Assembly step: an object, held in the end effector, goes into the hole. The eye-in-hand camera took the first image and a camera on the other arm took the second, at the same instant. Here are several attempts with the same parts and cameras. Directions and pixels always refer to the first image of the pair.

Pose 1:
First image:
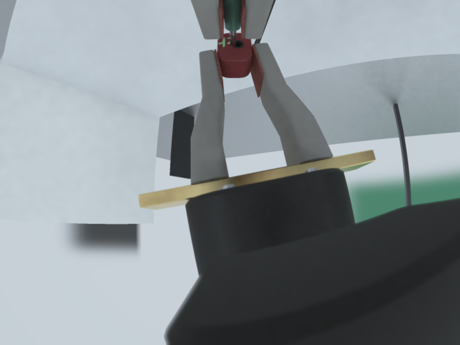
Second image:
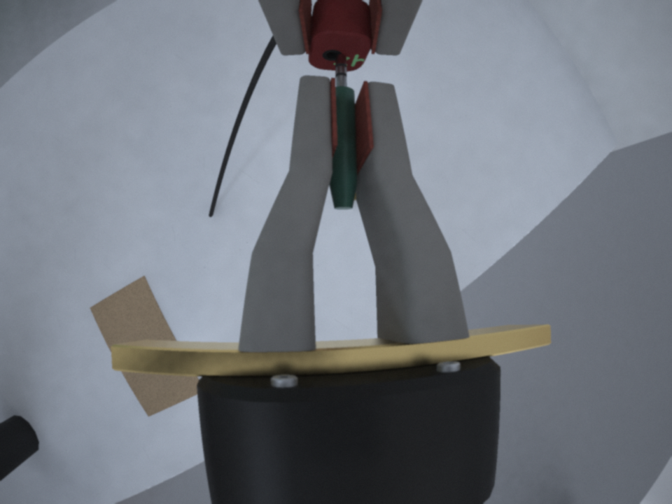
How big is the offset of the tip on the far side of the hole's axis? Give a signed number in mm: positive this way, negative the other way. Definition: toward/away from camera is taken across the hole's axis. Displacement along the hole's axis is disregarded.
-0.5
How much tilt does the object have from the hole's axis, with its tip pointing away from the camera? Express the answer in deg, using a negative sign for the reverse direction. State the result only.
-1
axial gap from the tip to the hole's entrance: 0.2 mm

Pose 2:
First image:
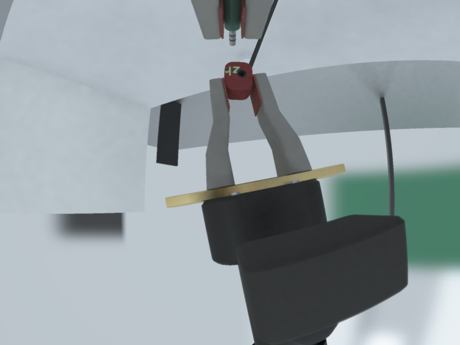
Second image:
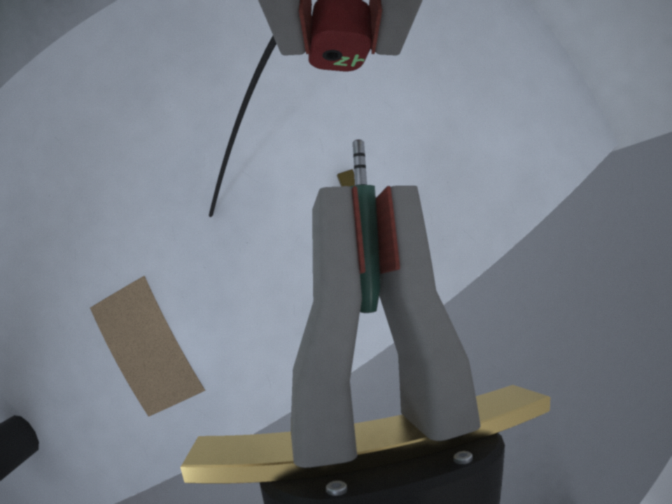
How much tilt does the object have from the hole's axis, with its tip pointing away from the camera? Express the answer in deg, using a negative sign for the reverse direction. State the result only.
-3
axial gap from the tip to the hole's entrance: 29.7 mm

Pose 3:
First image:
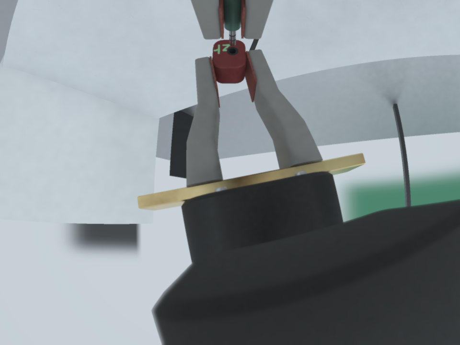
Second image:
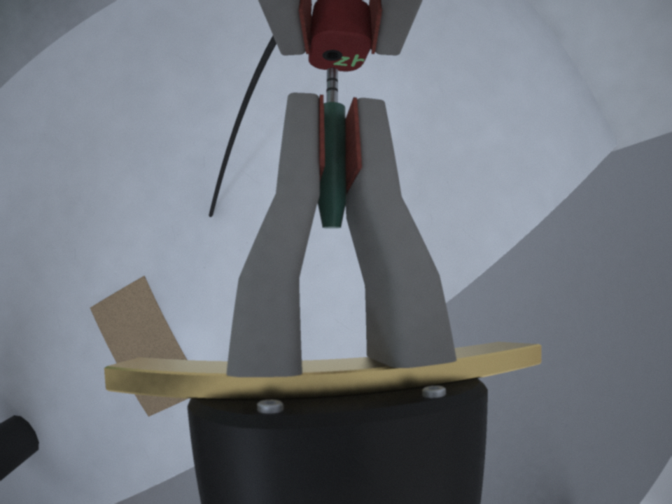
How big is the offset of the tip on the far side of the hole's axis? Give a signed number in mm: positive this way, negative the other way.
0.0
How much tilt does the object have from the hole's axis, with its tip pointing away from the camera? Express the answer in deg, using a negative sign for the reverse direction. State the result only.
0
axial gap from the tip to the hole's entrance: 5.7 mm
